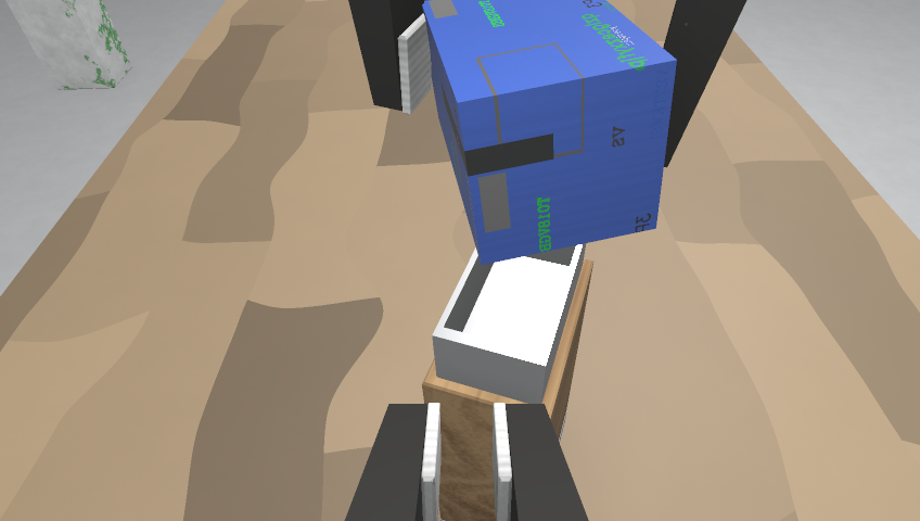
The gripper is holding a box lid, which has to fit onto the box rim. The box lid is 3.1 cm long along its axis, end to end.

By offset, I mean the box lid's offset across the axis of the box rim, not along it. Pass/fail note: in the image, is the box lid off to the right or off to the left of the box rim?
Off to the right
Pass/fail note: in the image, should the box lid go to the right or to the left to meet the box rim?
To the left
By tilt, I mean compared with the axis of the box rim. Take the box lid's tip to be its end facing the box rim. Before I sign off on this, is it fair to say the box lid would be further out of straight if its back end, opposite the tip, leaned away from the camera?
Yes
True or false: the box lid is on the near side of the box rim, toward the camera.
True
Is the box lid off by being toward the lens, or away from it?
Toward the lens, 2.8 mm.
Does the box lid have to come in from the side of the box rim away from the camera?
No
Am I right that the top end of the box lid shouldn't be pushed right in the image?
No
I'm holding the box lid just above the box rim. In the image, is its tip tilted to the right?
Yes
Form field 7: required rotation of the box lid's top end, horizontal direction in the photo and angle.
Right, 6°
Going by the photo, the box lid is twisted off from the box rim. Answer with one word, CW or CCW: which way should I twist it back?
CW
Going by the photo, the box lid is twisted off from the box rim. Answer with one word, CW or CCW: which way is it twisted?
CCW
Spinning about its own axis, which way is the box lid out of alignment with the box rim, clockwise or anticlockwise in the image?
It's out anticlockwise.
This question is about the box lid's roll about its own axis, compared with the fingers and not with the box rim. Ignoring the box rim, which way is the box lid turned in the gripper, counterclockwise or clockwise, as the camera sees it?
It's turned counterclockwise in the gripper.
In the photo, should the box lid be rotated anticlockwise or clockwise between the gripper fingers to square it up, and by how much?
It should be rotated 29° clockwise between the fingers.
